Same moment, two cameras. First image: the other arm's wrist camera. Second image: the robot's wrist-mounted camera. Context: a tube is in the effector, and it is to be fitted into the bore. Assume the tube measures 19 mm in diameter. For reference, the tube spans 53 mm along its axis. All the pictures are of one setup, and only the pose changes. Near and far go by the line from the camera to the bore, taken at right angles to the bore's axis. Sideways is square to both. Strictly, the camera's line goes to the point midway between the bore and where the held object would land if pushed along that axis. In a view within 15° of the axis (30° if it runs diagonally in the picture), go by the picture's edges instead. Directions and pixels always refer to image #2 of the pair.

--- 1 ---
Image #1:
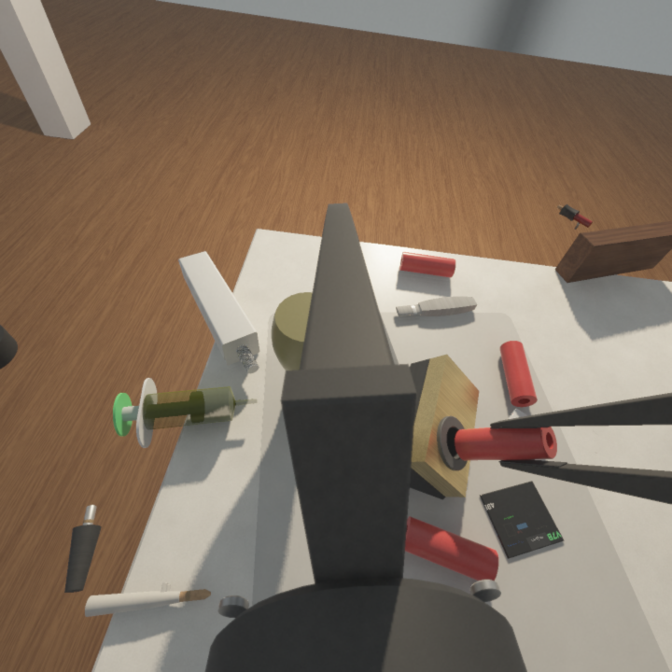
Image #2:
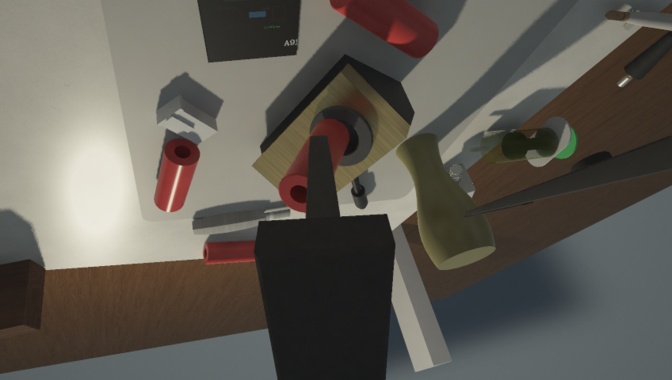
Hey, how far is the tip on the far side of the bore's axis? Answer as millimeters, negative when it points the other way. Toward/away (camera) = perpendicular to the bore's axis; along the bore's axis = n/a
0
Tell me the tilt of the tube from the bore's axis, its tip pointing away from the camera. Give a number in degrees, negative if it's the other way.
2
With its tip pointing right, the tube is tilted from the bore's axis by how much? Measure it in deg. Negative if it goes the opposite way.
-3
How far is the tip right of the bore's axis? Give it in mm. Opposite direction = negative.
-5

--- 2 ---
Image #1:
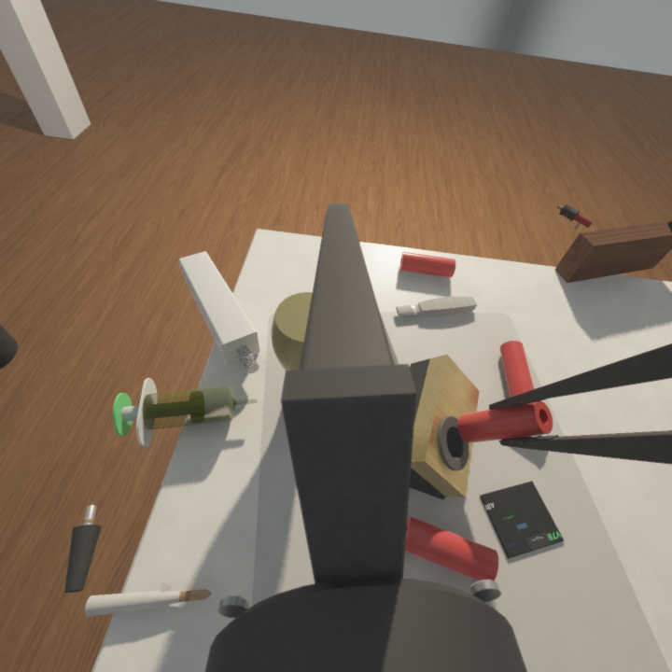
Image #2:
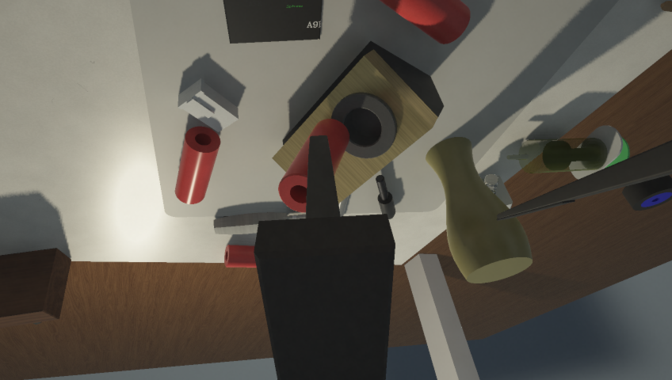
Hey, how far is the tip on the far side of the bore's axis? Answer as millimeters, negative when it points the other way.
15
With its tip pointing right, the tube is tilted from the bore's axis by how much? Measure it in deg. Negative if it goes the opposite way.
-9
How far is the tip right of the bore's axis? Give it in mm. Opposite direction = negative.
-8

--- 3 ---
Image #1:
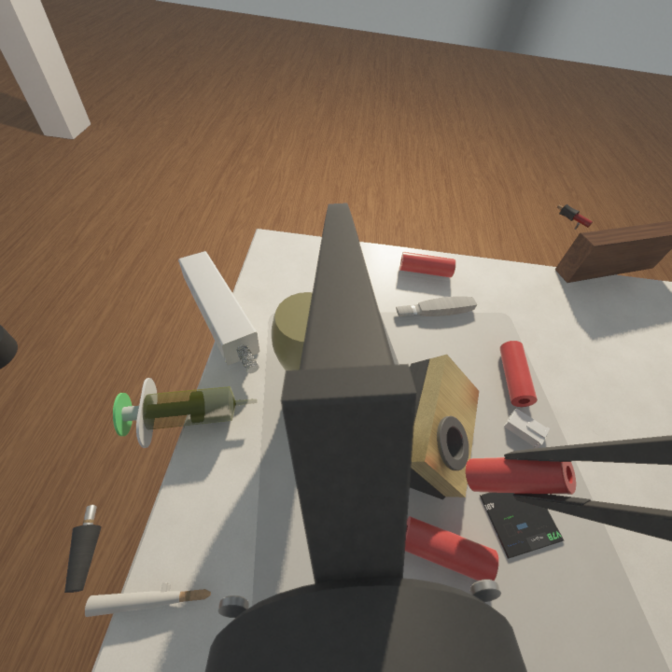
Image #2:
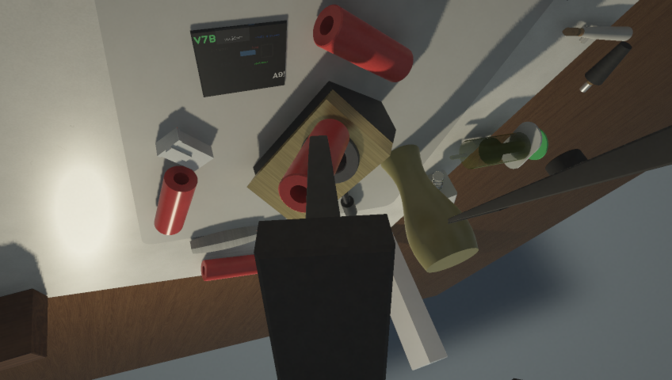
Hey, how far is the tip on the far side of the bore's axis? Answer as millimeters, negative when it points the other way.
-19
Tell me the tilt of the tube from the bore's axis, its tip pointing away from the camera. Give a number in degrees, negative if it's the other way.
1
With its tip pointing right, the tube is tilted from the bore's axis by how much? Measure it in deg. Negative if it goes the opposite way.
0

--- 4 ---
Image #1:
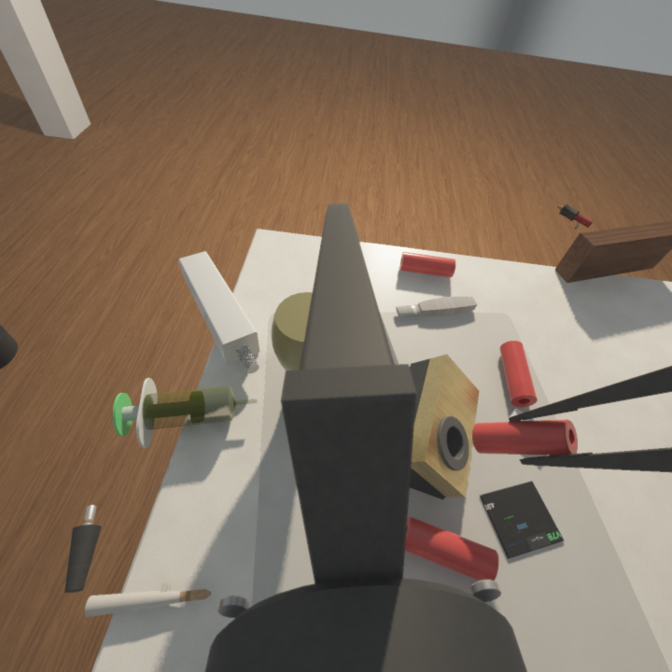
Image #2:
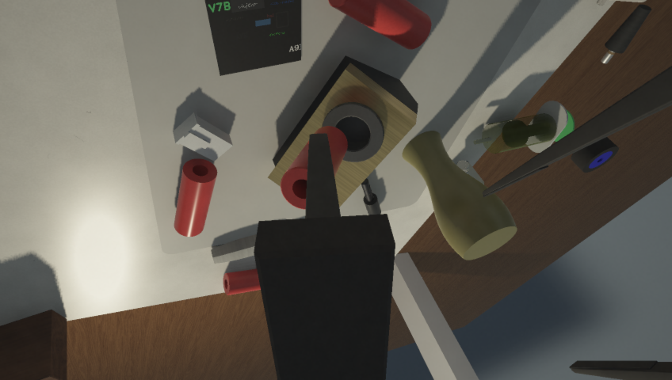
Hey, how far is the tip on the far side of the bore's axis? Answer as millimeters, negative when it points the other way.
5
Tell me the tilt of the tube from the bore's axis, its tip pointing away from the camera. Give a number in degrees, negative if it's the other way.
4
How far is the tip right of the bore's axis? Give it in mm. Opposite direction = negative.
-8

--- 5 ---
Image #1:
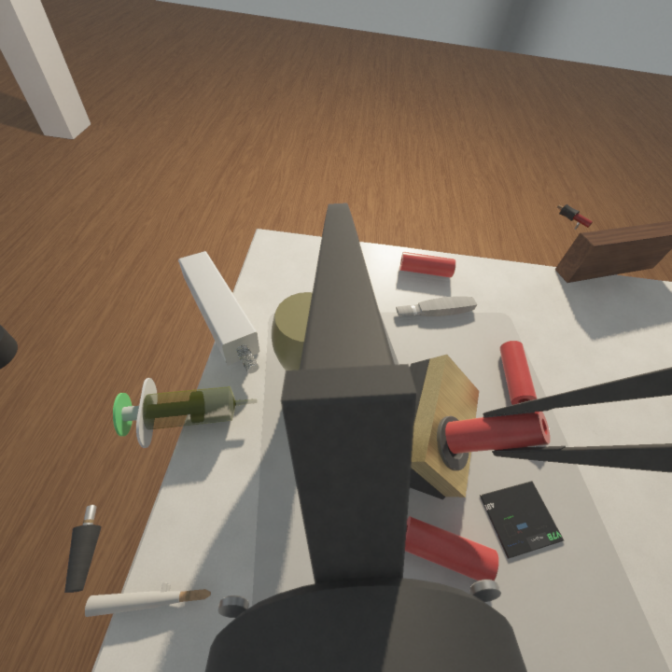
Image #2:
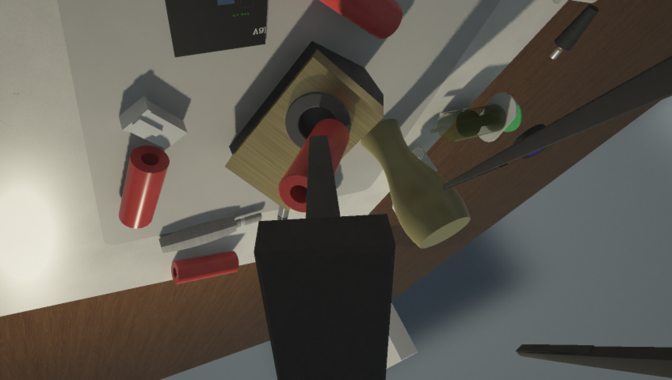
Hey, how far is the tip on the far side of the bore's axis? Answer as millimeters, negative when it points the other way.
2
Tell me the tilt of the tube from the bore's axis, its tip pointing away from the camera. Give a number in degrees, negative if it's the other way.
-2
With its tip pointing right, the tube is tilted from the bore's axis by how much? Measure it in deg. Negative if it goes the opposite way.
7
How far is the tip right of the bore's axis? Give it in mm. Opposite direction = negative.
8
